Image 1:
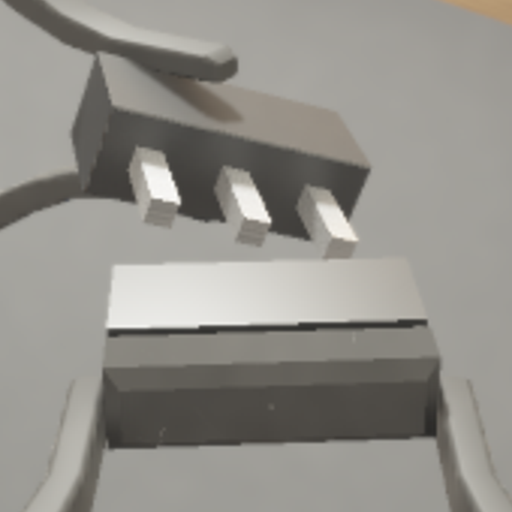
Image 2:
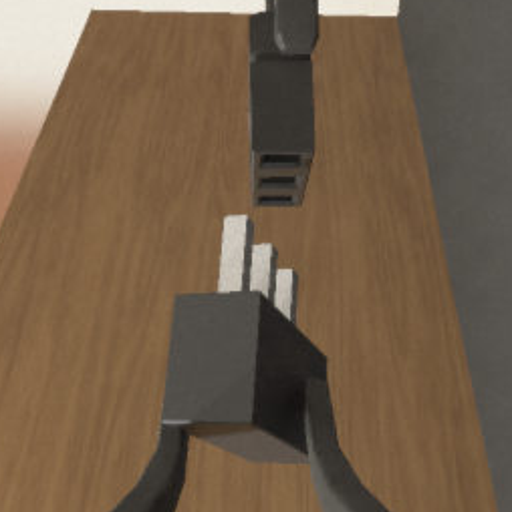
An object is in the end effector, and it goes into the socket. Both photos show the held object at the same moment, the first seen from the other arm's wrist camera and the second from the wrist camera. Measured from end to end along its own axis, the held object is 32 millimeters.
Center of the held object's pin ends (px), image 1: (253, 232)
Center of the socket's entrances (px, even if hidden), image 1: (261, 296)
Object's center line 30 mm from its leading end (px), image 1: (208, 127)
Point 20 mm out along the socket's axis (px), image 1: (252, 223)
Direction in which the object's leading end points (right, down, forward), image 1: [0.22, 0.45, -0.87]
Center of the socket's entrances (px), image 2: (279, 182)
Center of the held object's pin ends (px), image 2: (264, 248)
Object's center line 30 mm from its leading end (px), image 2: (252, 431)
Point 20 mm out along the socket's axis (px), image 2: (283, 300)
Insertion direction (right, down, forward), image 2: [-0.02, -0.97, 0.23]
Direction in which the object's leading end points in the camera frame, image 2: [0.07, -0.92, 0.38]
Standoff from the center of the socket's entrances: 11.3 mm
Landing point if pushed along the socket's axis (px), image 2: (262, 182)
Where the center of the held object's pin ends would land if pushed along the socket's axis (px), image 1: (257, 274)
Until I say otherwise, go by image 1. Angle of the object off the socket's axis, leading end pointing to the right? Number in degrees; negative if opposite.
8.9
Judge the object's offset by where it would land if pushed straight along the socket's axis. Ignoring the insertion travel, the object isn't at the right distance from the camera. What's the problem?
It's too close to the camera.
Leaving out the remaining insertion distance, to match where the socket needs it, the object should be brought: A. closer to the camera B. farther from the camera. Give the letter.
B
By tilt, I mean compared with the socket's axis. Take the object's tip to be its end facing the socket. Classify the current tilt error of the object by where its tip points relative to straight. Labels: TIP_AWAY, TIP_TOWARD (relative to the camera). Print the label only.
TIP_AWAY
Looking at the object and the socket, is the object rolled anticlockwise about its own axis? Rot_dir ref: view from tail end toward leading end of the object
Yes
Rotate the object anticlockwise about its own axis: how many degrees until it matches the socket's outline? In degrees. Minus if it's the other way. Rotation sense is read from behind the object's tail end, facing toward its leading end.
-19.8
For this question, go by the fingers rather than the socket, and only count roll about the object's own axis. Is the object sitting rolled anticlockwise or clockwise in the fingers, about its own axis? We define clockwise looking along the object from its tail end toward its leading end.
Anticlockwise
